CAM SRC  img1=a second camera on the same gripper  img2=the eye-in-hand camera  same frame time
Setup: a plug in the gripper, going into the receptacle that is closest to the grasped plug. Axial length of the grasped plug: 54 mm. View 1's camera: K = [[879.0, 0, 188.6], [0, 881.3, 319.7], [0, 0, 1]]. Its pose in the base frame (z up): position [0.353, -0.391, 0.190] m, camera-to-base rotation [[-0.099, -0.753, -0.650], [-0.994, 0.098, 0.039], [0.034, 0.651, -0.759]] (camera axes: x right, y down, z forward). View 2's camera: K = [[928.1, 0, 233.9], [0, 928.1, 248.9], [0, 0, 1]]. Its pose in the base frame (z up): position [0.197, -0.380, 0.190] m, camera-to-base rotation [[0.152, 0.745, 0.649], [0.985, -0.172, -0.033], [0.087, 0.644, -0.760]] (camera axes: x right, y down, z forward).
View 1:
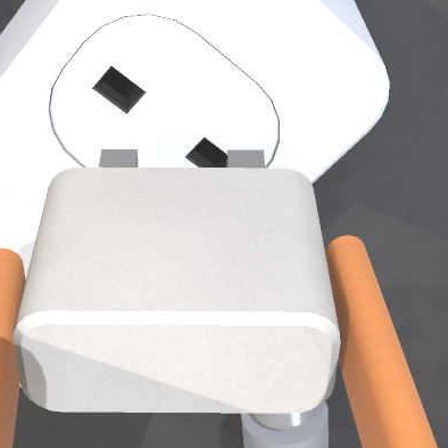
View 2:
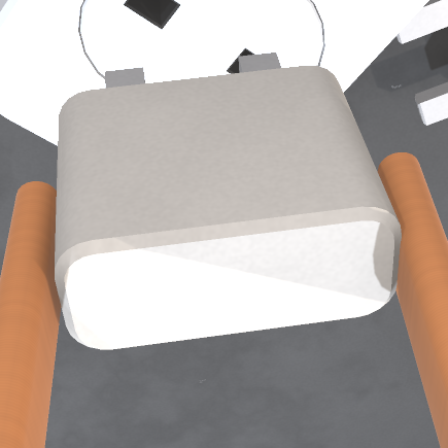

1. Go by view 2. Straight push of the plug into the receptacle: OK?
Not yet. Tilt the plug's back end 2° left, pivoting on its leading end. Twist it 41° clockwise, as seen from its back end. Move the plug 2.7 mm right. Then guide it straight in.
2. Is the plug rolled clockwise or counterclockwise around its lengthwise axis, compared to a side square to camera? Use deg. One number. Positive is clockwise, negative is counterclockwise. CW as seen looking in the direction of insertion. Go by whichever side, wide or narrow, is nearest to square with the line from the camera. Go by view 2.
5
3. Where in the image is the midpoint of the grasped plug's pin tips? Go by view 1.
(182, 158)
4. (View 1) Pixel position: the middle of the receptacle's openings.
(166, 125)
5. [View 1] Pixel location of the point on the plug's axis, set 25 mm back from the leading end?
(180, 241)
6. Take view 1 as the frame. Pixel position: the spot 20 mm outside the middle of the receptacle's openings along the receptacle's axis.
(167, 183)
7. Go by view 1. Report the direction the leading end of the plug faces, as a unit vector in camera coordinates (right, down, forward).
[0.01, -0.65, 0.76]
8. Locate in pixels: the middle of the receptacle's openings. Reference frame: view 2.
(204, 38)
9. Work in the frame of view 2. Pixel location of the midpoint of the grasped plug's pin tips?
(191, 71)
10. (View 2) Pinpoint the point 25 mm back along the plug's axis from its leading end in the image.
(207, 155)
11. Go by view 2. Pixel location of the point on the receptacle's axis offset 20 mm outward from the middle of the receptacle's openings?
(211, 98)
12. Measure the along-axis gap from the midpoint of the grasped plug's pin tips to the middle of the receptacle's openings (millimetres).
11.4
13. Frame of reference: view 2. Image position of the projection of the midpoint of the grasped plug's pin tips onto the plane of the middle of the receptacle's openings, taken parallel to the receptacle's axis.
(188, 38)
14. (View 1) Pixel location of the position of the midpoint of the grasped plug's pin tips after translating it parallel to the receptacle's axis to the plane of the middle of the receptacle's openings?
(180, 126)
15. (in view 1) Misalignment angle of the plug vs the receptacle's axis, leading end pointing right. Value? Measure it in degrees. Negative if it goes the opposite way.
2
